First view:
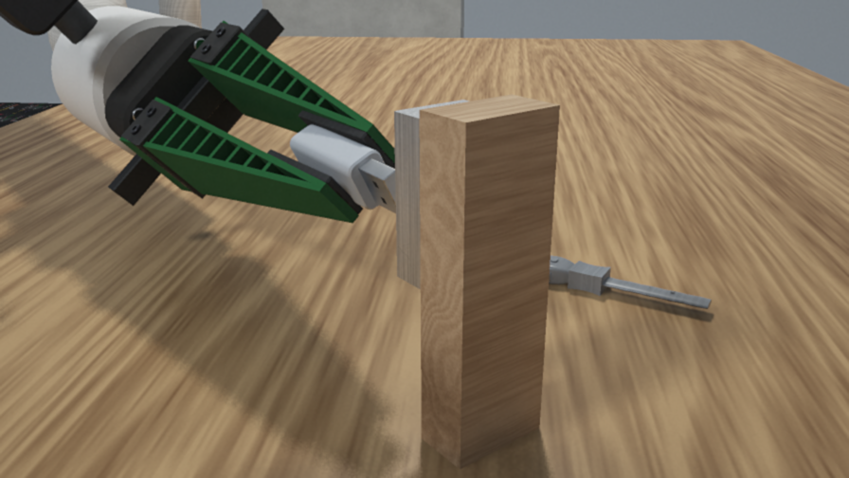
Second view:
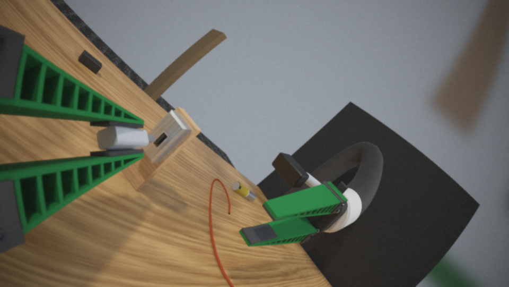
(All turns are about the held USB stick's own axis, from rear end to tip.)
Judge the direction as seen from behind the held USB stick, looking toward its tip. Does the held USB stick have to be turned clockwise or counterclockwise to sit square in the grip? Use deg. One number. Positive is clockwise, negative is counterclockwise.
+15
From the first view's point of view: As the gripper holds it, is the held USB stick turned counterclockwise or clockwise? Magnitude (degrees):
clockwise, 15°
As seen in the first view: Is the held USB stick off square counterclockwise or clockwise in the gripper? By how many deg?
clockwise, 15°
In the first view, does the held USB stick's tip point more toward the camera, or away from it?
toward
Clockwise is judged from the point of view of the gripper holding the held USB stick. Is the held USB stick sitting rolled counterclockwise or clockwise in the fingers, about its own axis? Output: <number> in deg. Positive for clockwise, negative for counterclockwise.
-15
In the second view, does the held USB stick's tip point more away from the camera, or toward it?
away
